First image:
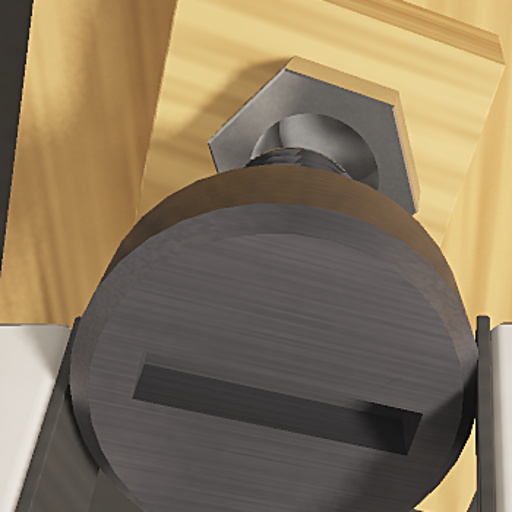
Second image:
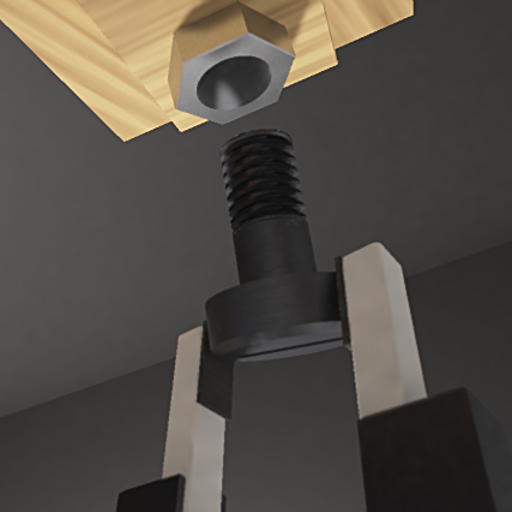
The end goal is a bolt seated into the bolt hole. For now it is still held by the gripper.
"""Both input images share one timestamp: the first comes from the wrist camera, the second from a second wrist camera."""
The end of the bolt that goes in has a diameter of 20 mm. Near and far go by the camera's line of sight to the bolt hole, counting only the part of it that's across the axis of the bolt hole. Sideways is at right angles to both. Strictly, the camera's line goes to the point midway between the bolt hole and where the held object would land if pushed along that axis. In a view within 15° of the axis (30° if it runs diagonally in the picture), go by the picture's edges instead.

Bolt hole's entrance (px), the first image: (314, 178)
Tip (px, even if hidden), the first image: (294, 211)
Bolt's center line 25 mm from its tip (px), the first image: (289, 280)
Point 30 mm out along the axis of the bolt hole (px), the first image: (283, 246)
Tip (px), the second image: (255, 146)
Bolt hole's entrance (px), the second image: (234, 84)
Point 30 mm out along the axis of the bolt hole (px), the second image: (262, 177)
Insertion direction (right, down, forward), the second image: [-0.24, -0.91, 0.33]
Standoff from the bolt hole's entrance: 19.9 mm
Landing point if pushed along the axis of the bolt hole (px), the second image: (237, 86)
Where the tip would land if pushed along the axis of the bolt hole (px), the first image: (313, 169)
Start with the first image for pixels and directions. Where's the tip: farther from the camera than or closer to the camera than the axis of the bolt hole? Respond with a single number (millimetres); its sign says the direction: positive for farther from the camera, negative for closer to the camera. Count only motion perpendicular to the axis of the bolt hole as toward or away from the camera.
-1.2
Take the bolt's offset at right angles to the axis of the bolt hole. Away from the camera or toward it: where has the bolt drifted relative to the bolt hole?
Toward it
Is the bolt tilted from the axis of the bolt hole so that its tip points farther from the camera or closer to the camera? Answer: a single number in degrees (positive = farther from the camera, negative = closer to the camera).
3.8
